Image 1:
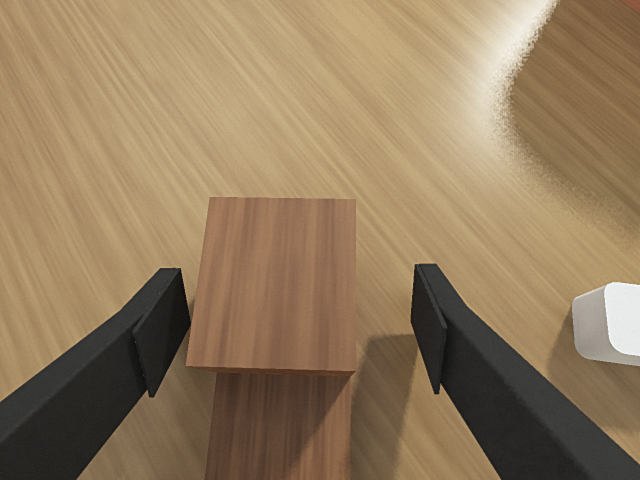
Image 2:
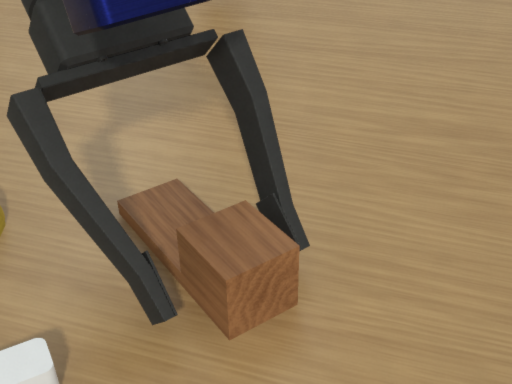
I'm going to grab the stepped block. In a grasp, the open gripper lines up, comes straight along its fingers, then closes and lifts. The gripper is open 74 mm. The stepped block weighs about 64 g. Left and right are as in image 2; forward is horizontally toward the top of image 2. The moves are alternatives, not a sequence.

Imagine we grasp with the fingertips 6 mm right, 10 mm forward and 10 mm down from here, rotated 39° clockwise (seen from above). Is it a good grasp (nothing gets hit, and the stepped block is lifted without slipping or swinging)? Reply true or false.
false

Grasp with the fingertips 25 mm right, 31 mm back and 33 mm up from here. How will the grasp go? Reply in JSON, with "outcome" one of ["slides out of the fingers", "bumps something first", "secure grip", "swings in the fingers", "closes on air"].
{"outcome": "closes on air"}

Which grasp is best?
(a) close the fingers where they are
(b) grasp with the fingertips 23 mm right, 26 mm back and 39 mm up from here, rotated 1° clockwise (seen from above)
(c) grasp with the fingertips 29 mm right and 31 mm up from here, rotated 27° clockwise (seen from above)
(a)

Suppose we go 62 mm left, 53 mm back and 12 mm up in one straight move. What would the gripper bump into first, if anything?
The stepped block
